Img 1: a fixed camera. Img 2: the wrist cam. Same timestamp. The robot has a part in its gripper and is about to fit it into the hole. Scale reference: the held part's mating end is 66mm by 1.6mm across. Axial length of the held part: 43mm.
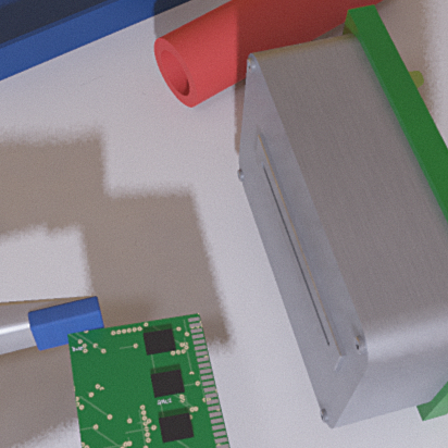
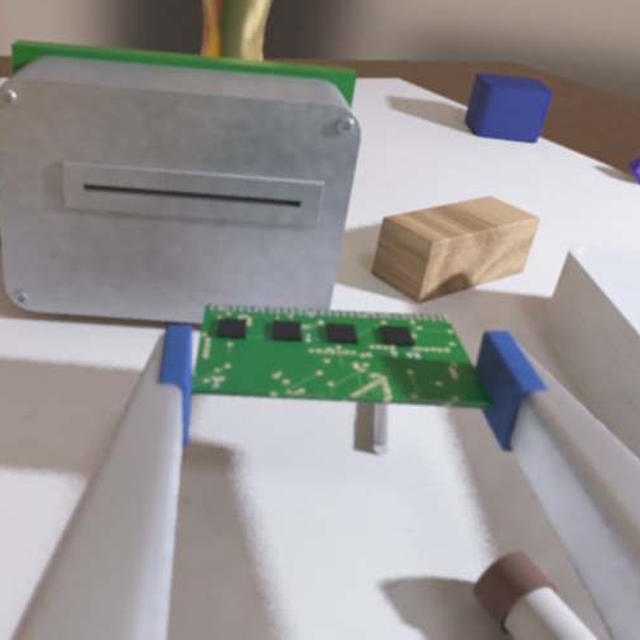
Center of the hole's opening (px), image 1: [293, 247]
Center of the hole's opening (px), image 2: [192, 195]
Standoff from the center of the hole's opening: 34 mm
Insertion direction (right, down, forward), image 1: [0.96, -0.22, 0.15]
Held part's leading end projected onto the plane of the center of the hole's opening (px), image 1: [327, 382]
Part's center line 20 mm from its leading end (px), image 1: [156, 422]
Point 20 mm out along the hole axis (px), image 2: [189, 222]
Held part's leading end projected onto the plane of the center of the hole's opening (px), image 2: [311, 256]
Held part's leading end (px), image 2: [324, 311]
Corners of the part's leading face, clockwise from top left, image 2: [210, 303], [441, 314], [440, 319], [210, 309]
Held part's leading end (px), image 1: [221, 410]
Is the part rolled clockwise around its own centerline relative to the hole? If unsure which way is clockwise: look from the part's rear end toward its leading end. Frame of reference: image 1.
No
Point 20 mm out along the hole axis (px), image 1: [232, 262]
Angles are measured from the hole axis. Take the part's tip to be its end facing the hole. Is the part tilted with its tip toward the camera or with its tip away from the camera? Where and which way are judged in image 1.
It's tilted 3° with its tip away from the camera.
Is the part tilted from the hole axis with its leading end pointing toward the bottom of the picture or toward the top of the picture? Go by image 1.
Down
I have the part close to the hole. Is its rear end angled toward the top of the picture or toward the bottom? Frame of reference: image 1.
Top
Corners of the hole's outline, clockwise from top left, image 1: [262, 161], [328, 342], [327, 344], [262, 165]
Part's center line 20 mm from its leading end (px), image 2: [331, 347]
